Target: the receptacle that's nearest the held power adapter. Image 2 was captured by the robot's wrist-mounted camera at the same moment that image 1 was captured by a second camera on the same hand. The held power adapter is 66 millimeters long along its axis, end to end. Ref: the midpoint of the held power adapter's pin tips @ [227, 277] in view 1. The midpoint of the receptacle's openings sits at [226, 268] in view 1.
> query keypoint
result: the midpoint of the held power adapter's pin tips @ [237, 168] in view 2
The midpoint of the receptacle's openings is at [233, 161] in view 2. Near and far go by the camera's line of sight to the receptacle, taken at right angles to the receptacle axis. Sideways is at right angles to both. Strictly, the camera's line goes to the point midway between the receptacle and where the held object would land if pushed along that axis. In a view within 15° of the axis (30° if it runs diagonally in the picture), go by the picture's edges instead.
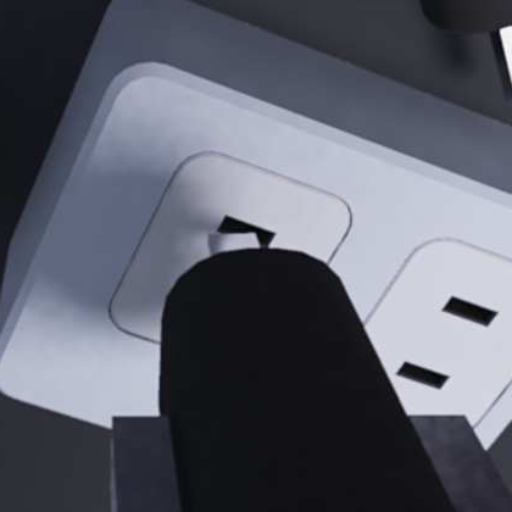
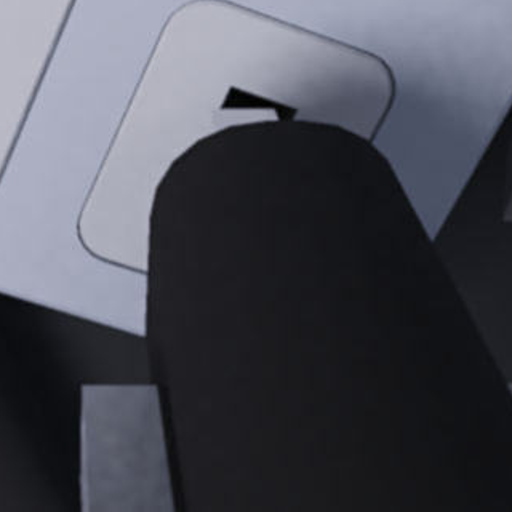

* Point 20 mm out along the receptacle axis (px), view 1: [244, 359]
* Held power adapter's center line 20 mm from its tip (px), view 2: [271, 280]
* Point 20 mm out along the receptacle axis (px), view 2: [273, 259]
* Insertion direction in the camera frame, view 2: [-0.03, -0.39, 0.92]
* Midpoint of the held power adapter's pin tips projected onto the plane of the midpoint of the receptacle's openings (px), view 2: [233, 159]
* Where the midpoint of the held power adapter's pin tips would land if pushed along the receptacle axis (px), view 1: [225, 269]

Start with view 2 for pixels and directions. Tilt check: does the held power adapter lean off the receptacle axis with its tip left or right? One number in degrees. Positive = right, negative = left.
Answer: 2.9

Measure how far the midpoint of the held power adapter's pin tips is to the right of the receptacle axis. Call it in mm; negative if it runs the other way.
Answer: 0.1

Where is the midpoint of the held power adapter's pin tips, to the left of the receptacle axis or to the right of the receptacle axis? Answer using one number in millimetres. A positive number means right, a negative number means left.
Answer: 0.1

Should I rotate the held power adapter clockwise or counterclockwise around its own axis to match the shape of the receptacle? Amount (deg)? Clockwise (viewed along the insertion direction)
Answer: 21.4 degrees clockwise

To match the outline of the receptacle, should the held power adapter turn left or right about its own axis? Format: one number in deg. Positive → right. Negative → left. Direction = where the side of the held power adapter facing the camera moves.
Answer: 21.4

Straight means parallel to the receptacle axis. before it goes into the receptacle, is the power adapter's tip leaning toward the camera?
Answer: yes
